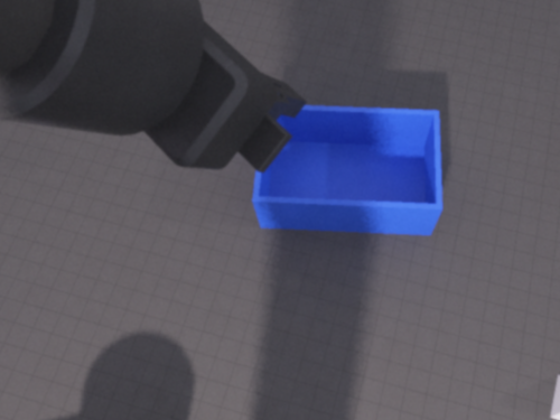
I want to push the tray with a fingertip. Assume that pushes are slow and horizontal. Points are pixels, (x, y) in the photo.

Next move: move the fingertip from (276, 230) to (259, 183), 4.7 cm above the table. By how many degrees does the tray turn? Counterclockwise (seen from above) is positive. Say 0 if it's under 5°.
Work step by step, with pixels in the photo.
In the photo, it goes mostly up.
The center of mass is at (347, 173). Projected to the push's height, it's at (348, 159).
The push's line passes left of the center of mass.
Pushing up, left of the center of mass, turns it clockwise.
Answer: -17
